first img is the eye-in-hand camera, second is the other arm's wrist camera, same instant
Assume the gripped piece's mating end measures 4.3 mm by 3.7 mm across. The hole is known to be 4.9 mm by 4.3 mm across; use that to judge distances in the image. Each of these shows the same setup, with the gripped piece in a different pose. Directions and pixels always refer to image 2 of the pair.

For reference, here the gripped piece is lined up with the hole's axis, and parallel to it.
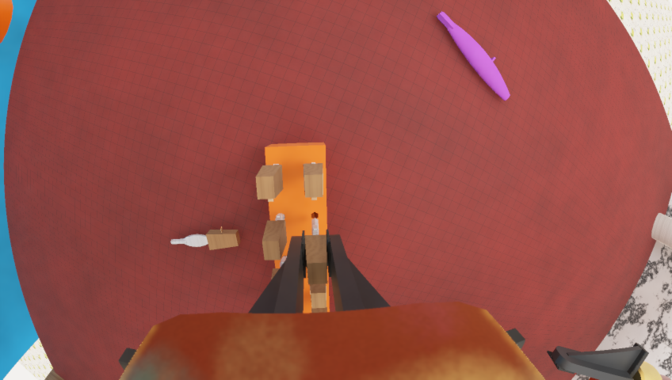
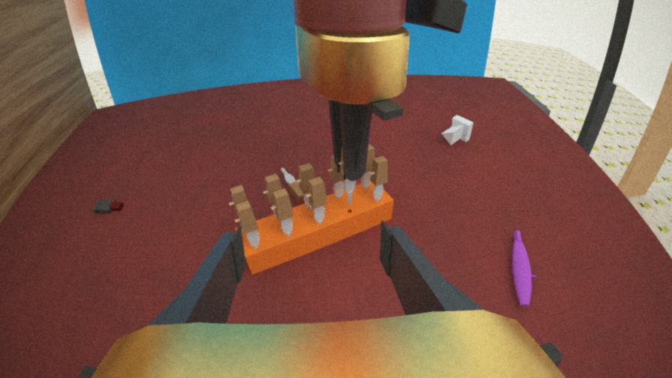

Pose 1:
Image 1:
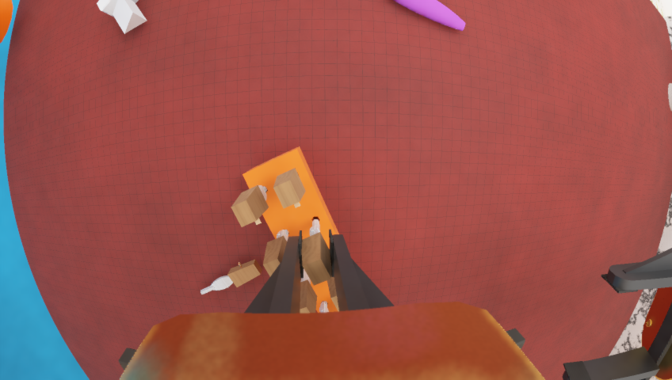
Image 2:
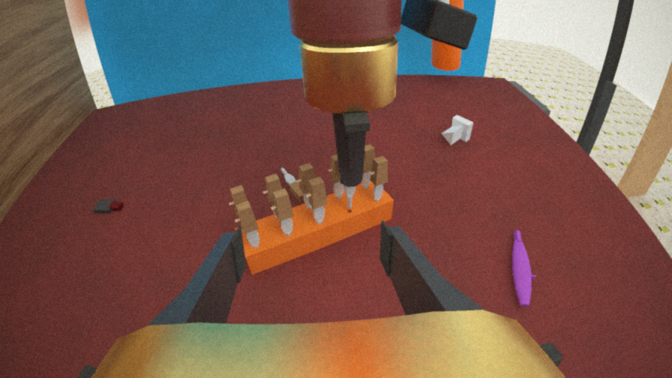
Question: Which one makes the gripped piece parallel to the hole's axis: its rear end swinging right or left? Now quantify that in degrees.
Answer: 0°
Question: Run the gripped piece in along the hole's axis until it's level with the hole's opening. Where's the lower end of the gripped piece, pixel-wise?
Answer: (349, 211)
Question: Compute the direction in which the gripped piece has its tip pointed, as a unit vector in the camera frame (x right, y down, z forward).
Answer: [0.02, 0.76, 0.65]

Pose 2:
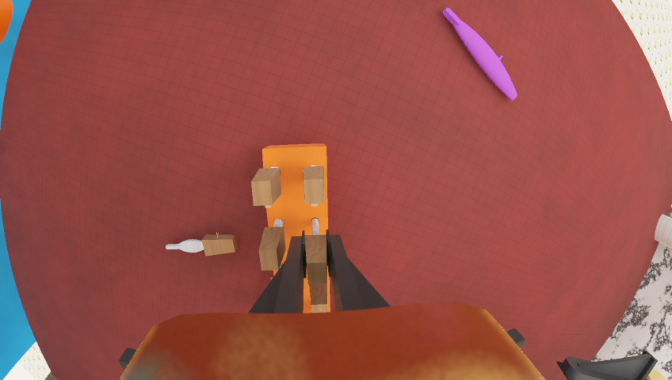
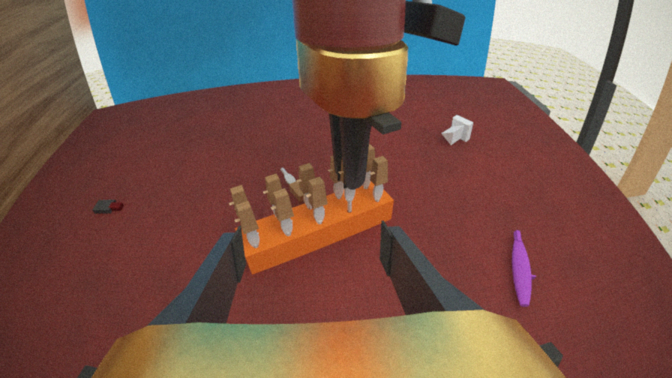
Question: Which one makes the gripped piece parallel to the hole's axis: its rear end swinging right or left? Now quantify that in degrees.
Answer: 0°
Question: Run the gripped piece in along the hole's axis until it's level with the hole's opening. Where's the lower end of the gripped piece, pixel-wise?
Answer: (349, 210)
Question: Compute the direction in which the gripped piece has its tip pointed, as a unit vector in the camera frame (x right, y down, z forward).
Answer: [0.02, 0.76, 0.65]

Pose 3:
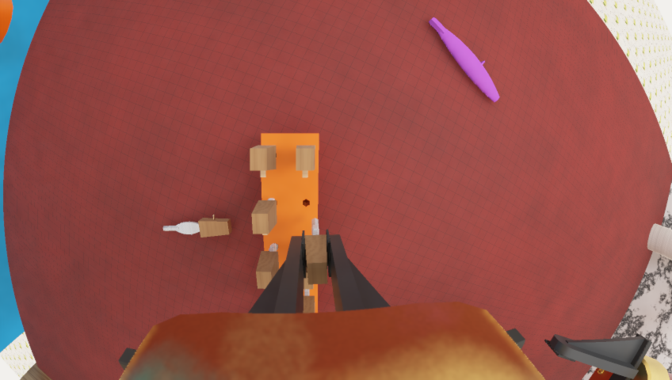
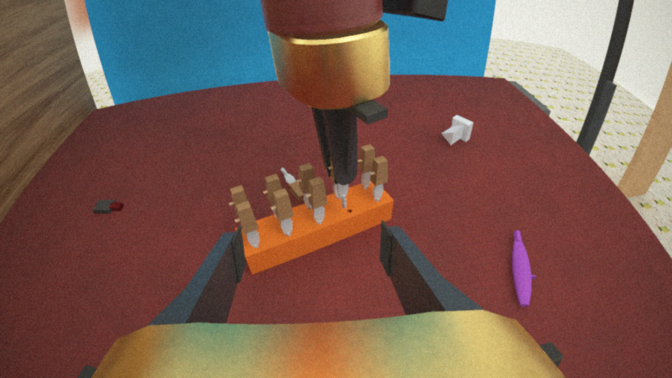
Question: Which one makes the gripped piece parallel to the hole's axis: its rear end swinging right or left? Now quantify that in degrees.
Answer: right, 4°
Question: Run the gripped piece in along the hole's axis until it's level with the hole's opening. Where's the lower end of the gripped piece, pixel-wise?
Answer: (344, 217)
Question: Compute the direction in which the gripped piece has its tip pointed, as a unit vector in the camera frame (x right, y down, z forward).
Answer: [0.09, 0.73, 0.67]
